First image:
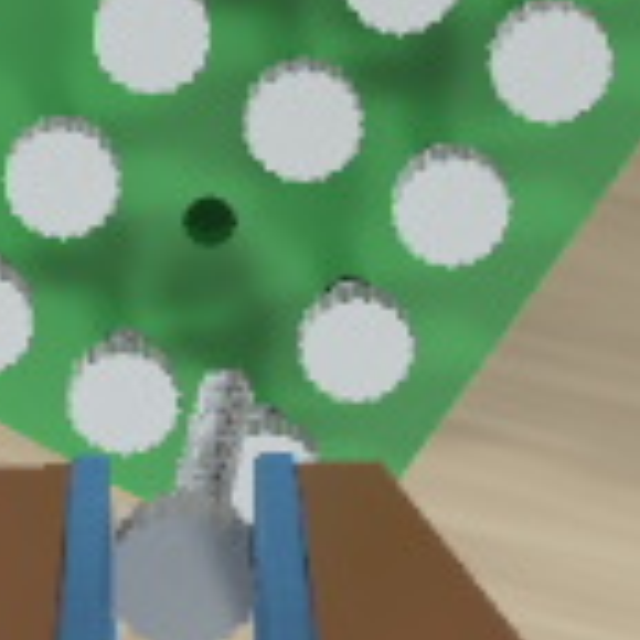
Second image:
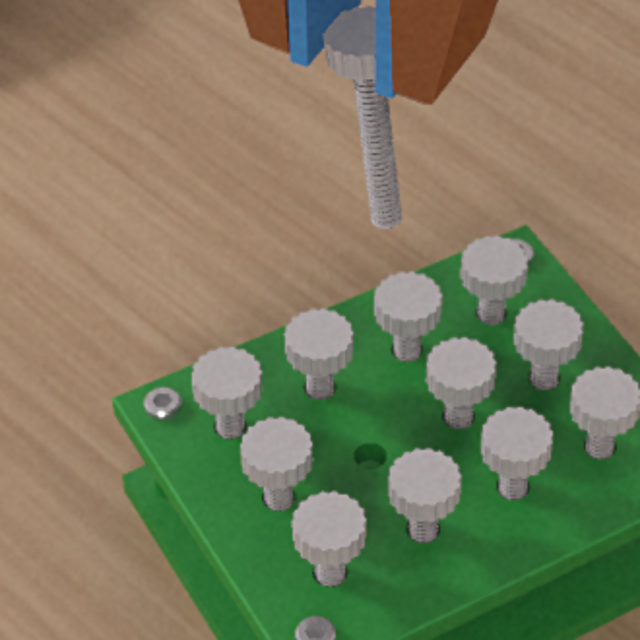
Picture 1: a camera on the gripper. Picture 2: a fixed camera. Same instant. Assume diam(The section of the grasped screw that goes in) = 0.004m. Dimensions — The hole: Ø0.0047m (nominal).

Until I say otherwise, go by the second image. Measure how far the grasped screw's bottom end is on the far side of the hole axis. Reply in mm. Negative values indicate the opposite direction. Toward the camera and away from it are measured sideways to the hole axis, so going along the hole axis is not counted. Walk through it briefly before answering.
The second image: tip at (386, 219), hole at (370, 456)
The first image: tip at (225, 392), hole at (209, 221)
Let g be the gap along the axis, d the offset away from the second image's camera, and s the offset to the right in the second image
s ≈ 2.0 mm
In the second image it looks 29.7 mm out along the axis: 0.62 g + 0.78 d = 29.7
In the first image it looks 12.2 mm out along the axis: 0.34 g - 0.84 d - 0.42 s = 12.2
Solving: g = 44.7 mm, d = 2.6 mm
So: 2.6
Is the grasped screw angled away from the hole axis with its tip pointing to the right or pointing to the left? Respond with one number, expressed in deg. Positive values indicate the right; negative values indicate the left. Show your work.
Tip at (386, 219)
20 mm back along its center line: (371, 95)
If it were straight, that would be at (388, 101)
The difference has a component of 16.3 px to the left
At about 8.39 px/mm, that's 16.3 / 8.39 = 1.9 mm
Its tail end leans asin(1.9 / 20) = 5° that way, so its tip points to the right
So: 5
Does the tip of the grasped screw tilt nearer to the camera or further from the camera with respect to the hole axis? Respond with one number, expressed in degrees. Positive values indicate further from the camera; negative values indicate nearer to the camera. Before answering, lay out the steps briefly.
If it were straight, the grasped screw would be seen about 44° from end-on
It's seen about 48° from end-on
Its tail end leans 48 - 44 = 4° further from the camera, so its tip points nearer to the camera
So: -4
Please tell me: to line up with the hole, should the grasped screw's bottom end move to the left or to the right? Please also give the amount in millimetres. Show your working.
Tip at (386, 219), hole at (370, 456)
Gap along the axis ≈ 44.6 mm
Pushed straight in, it lands at (384, 441)
Its miss has a component of 14.4 px to the right
Scale that way ≈ 7.13 px/mm
Offset = 14.4 / 7.13 = 2.0 mm
So: 2.0 mm left
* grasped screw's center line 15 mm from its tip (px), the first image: (204, 481)
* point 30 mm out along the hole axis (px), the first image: (214, 354)
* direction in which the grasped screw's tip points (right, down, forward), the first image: [0.13, -0.44, 0.89]
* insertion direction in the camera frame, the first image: [0.02, -0.44, 0.90]
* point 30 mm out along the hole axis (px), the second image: (370, 312)
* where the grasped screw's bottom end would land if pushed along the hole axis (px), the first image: (215, 186)
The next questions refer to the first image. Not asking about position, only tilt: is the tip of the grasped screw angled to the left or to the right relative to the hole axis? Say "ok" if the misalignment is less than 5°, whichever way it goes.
right
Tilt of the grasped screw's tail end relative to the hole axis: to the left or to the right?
left
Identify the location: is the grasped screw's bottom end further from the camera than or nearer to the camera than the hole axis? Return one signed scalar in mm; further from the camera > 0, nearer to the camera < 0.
-3.2
